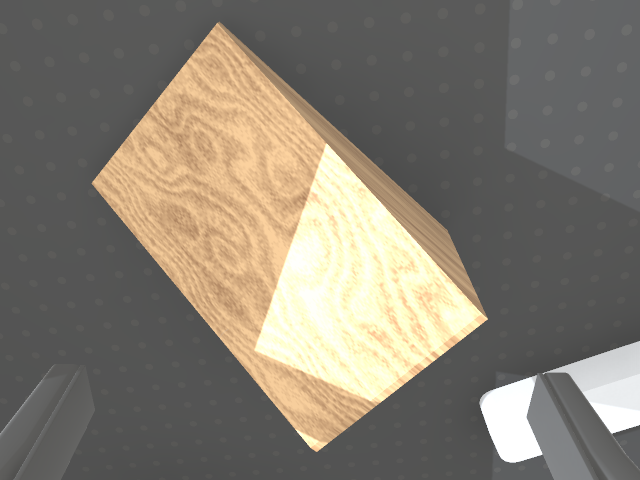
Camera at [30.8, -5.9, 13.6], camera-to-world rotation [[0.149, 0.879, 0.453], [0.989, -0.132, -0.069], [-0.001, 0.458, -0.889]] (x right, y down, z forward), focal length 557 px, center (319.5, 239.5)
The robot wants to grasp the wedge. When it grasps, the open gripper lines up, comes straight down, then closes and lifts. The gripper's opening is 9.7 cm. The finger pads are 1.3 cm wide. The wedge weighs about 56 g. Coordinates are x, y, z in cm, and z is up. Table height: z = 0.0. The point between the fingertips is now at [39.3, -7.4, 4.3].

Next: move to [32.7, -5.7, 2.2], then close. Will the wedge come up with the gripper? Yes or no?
No

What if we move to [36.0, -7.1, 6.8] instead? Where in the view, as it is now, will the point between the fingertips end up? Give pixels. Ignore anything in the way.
[291, 345]

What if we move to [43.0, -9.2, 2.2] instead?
[271, 446]
